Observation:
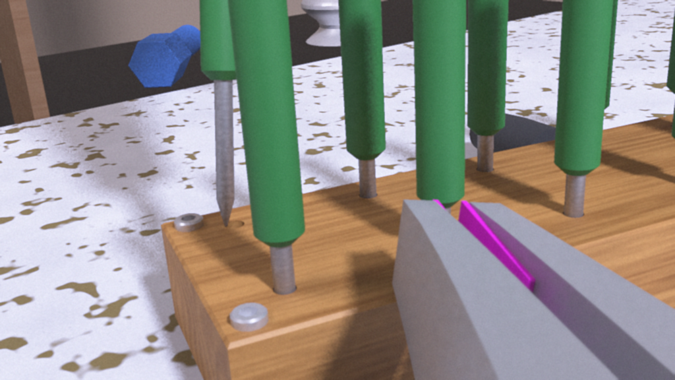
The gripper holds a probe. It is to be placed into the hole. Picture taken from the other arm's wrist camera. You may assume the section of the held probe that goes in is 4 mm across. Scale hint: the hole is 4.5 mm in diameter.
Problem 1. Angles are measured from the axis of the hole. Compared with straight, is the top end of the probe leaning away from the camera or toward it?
Away
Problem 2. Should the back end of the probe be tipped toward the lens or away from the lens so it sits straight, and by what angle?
Toward the lens, 11°
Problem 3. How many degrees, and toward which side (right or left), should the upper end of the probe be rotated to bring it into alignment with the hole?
6° to the left
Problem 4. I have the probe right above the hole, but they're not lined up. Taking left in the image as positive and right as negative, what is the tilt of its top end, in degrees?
-6°
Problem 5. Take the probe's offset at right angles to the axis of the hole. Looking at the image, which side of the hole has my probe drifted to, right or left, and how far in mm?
Left, 1.9 mm
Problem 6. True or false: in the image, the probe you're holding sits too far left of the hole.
True
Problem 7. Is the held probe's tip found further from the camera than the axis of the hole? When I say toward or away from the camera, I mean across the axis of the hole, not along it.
no
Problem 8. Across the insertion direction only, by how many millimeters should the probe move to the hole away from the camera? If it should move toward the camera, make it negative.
+0.9 mm
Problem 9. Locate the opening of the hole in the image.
(234, 224)
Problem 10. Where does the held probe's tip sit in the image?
(226, 226)
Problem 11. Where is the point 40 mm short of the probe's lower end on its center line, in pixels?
(222, 42)
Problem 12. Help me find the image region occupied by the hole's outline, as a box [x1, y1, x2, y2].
[224, 220, 244, 228]
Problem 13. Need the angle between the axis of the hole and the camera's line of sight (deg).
67°
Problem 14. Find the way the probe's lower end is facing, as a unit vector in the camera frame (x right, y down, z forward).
[-0.01, 0.99, 0.17]
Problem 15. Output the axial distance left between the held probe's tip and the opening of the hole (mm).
0.2 mm
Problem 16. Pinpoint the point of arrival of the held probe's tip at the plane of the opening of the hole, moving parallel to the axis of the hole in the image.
(226, 227)
